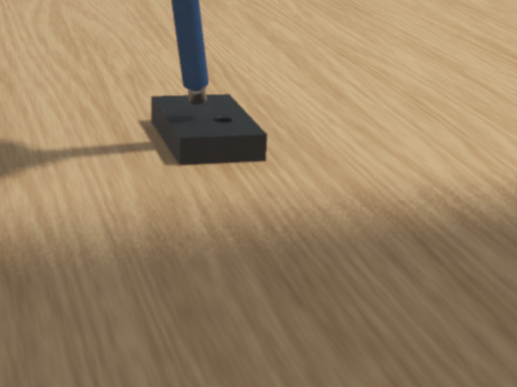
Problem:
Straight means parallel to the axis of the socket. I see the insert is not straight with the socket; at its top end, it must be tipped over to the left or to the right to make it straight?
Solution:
It must be tipped to the right.

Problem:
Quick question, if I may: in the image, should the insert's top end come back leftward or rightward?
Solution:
It should come back 7° rightward.

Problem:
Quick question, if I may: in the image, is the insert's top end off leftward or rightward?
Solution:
It is off 7° leftward.

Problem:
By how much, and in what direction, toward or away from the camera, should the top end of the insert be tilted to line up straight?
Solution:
15° away from the camera

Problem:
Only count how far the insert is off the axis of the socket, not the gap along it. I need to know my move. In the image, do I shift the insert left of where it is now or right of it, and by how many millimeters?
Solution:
Right of it, 7.0 mm
